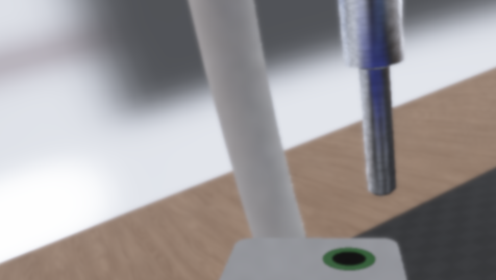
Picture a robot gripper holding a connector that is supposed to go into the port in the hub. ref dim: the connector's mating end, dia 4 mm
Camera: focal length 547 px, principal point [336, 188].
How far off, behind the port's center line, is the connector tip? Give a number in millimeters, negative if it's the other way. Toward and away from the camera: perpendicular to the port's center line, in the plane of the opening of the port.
+4.0
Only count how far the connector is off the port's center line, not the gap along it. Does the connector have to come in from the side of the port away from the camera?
Yes
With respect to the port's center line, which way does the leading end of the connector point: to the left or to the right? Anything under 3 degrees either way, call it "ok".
Right
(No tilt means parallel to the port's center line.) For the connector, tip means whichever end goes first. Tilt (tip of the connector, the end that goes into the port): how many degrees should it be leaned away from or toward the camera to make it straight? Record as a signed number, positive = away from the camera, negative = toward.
-7°
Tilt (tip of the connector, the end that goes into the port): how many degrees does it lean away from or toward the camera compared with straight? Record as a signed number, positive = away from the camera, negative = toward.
7°
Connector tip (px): [382, 191]
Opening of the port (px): [349, 258]
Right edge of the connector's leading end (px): [392, 191]
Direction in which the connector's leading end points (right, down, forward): [0.09, 0.91, 0.41]
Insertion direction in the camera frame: [0.00, 0.95, 0.31]
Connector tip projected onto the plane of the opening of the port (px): [380, 247]
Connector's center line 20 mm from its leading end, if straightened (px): [386, 42]
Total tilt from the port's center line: 8 degrees
